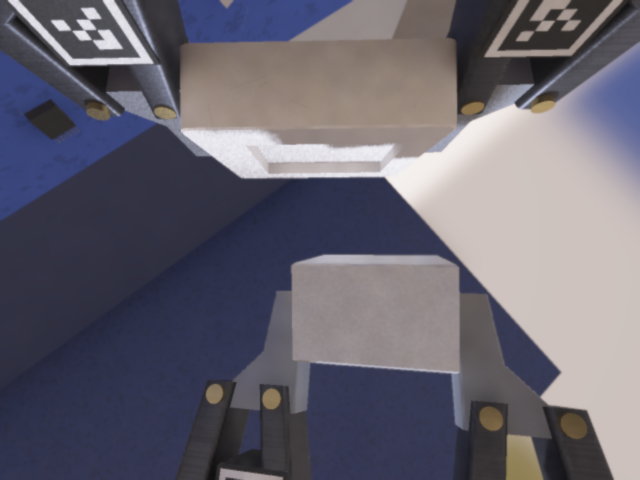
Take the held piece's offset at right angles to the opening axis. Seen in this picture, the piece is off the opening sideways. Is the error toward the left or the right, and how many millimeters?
Toward the right, 13.6 mm
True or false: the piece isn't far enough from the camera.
True
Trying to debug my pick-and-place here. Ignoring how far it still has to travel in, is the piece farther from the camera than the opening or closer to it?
Closer
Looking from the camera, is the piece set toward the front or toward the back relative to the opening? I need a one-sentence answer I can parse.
It is set toward the front.
